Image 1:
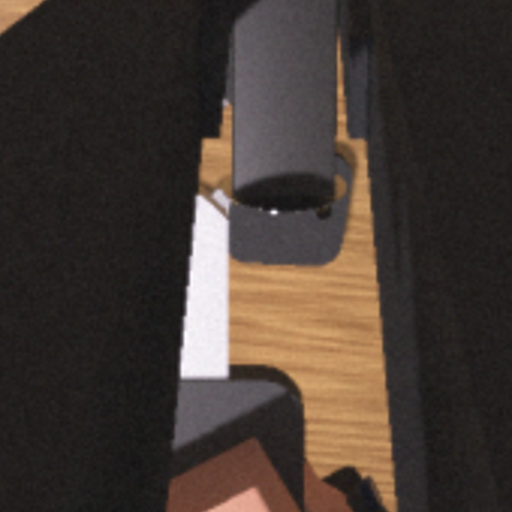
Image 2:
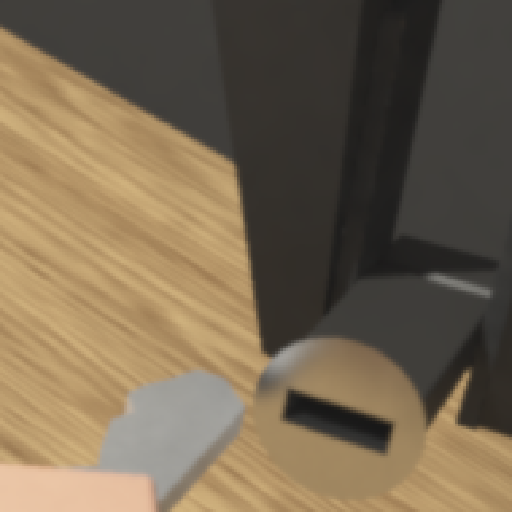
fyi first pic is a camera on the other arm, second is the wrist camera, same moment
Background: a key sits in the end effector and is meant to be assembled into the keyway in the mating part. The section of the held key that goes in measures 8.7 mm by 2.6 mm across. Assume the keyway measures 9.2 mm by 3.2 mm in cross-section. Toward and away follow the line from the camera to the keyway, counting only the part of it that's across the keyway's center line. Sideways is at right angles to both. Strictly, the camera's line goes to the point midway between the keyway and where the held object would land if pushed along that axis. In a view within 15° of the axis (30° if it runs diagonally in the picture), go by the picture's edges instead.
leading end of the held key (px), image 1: (190, 190)
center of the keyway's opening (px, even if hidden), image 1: (283, 185)
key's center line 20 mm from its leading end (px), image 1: (191, 348)
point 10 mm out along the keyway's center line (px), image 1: (283, 266)
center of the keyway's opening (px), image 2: (337, 421)
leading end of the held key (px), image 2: (209, 387)
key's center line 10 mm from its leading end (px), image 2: (157, 440)
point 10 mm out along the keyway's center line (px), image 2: (292, 477)
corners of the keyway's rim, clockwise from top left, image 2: (287, 387), (395, 422), (386, 455), (280, 420)
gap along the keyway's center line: 0.9 mm
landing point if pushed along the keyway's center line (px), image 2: (213, 383)
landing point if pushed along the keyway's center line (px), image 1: (190, 183)

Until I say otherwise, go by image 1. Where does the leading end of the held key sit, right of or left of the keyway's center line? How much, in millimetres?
11.0 mm left

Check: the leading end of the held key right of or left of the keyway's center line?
left

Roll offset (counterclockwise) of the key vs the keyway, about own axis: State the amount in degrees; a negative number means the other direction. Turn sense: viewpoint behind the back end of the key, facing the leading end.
-2.0

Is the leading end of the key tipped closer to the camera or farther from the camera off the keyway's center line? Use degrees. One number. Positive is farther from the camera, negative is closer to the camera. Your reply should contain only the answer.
0.0

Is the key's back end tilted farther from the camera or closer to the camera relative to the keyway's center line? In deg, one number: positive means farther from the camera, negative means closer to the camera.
0.0

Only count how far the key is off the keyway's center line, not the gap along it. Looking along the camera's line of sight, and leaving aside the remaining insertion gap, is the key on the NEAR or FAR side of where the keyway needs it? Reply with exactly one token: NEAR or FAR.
FAR

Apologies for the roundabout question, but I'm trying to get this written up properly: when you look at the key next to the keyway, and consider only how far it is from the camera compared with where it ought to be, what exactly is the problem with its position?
It's too far from the camera

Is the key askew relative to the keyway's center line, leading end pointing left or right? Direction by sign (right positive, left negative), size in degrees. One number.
0.0
